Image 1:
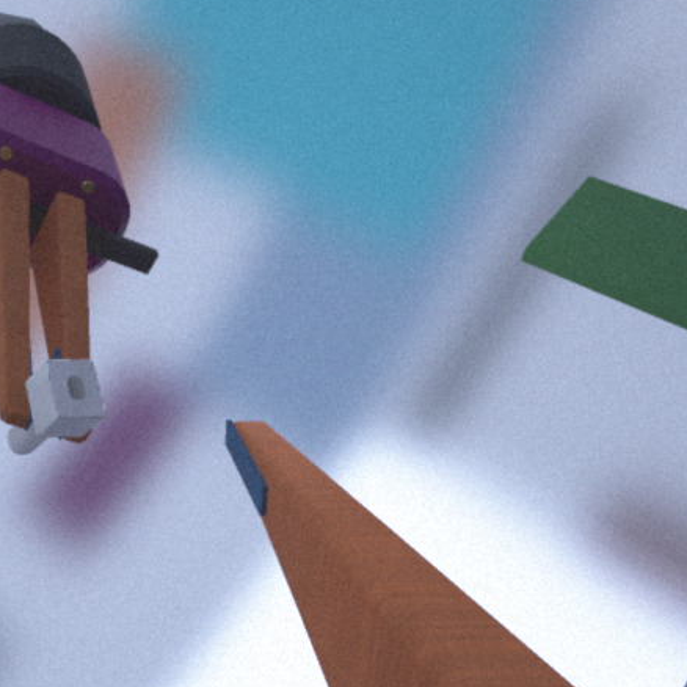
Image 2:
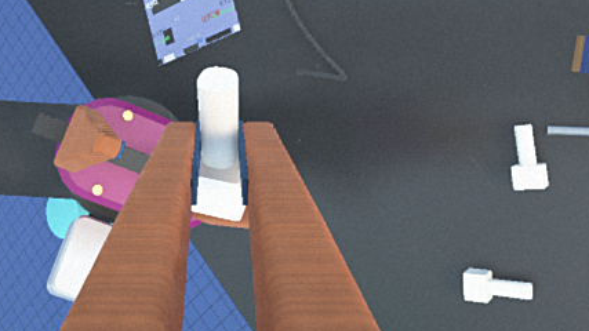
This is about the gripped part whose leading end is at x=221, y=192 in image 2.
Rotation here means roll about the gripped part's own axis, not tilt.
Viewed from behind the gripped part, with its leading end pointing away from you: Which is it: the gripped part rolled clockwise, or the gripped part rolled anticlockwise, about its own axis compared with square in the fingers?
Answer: Clockwise
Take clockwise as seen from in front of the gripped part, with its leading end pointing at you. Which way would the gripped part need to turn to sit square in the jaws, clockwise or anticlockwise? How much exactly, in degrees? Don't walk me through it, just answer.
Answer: 18° clockwise
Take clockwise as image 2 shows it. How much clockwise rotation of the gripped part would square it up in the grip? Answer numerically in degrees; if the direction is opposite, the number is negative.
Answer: -18
